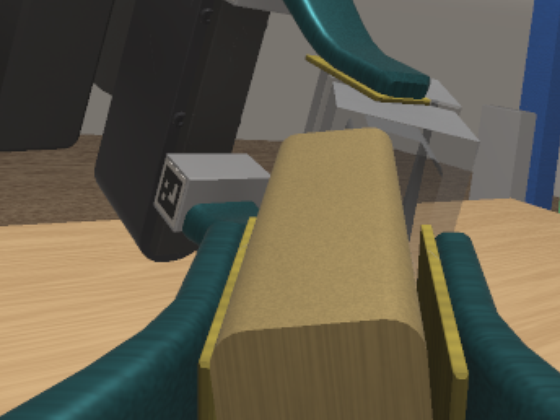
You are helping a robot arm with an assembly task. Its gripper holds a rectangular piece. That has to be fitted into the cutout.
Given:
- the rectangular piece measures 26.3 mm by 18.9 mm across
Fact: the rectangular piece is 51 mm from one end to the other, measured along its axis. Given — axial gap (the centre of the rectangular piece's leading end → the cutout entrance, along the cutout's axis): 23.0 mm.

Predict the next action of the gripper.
Tilt the rectangular piece's back end 4° right, pivoting on its tip. Roll it 20° clockwise, as seen from its back end. Move the rectangular piece 7.7 mm right and 13.0 mm to the far side. Then guide it straight in.
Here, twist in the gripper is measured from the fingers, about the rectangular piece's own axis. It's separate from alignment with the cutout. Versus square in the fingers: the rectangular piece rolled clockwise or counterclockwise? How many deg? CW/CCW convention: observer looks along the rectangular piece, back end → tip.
counterclockwise, 8°
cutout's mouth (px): [384, 211]
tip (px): [341, 205]
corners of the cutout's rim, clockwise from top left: [356, 139], [446, 161], [412, 280], [323, 260]
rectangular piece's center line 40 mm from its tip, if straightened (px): [358, 358]
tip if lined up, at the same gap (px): [400, 267]
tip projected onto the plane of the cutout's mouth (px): [335, 159]
